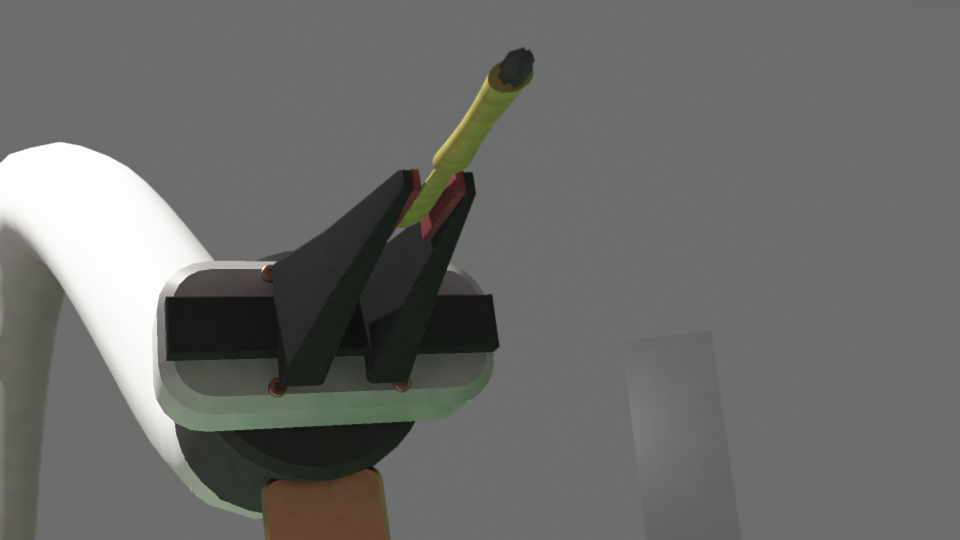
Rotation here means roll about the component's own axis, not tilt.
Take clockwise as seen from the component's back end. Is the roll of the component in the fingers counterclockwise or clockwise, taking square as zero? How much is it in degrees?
Clockwise, 27°

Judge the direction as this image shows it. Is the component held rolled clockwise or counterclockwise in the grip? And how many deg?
Counterclockwise, 27°

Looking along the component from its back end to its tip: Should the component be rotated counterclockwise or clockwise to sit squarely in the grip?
Counterclockwise

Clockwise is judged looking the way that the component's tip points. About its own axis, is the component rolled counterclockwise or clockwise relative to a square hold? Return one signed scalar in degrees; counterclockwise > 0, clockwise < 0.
-27
